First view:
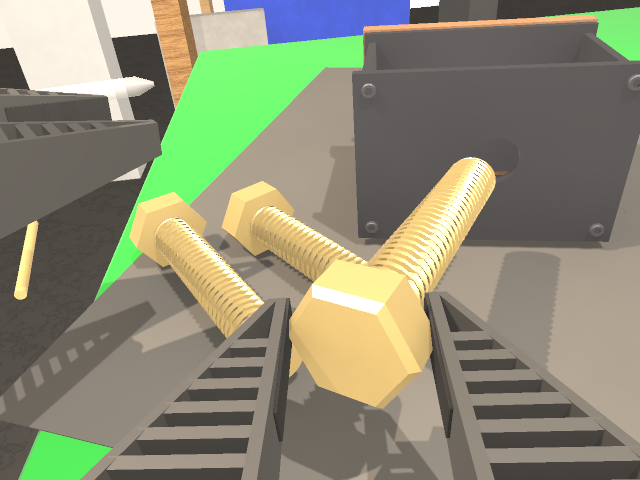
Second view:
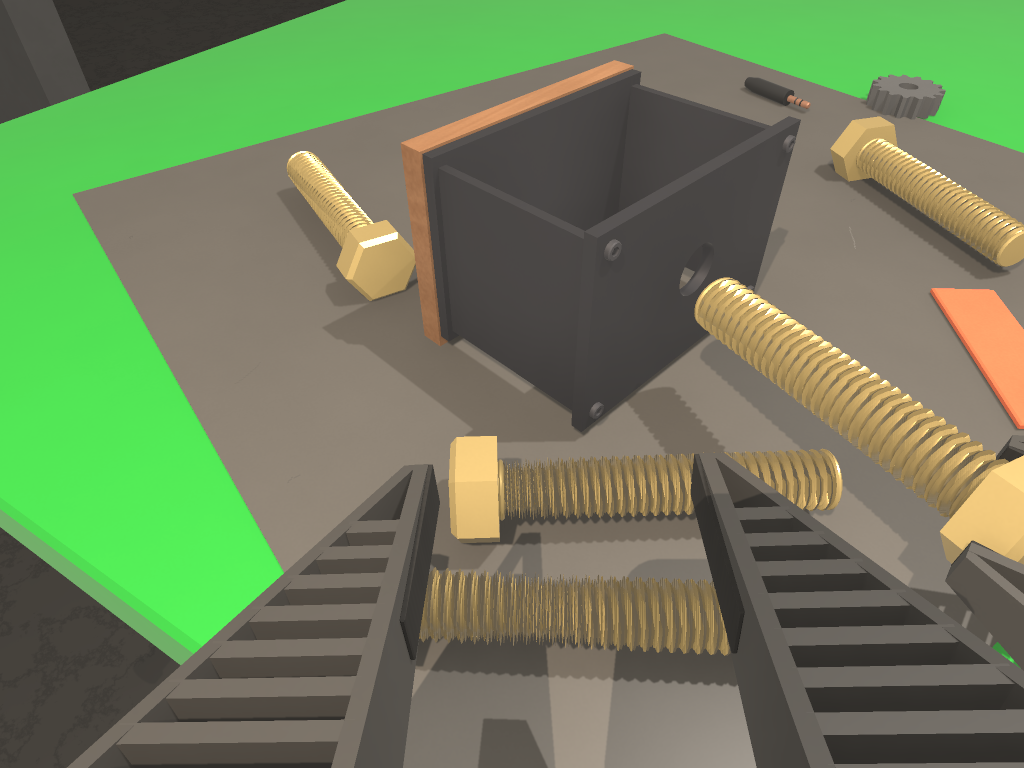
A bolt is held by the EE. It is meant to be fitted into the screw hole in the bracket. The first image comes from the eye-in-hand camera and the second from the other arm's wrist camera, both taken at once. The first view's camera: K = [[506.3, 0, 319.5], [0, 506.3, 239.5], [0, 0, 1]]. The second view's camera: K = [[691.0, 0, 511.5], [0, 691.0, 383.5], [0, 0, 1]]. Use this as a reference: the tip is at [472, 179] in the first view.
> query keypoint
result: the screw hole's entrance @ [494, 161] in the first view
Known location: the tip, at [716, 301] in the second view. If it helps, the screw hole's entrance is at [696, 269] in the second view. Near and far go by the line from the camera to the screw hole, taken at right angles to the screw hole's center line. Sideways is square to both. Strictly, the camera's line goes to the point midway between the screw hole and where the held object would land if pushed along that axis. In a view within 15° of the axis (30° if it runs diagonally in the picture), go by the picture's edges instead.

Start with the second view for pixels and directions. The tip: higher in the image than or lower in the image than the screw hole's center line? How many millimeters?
lower, 5.7 mm
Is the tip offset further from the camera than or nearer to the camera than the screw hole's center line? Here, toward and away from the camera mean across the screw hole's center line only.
nearer
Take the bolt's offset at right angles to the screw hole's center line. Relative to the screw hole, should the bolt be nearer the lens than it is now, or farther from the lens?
Farther
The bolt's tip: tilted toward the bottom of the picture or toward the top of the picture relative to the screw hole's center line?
up
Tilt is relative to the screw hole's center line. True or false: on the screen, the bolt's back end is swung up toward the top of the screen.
False
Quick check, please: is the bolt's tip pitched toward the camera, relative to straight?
No
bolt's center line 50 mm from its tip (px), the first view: [424, 244]
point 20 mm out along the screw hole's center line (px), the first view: [503, 188]
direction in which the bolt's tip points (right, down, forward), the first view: [0.48, -0.43, 0.77]
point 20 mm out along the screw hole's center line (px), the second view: [756, 297]
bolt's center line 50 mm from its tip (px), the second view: [853, 401]
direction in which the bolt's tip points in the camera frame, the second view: [-0.41, -0.54, 0.73]
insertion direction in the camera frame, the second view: [-0.70, -0.48, 0.53]
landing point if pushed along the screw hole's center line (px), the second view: [678, 283]
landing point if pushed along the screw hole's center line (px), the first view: [468, 162]
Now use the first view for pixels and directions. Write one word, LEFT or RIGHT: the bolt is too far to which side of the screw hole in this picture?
LEFT
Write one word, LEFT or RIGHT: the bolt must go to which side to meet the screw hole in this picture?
RIGHT
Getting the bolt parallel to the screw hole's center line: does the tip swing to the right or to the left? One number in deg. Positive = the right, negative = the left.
-17
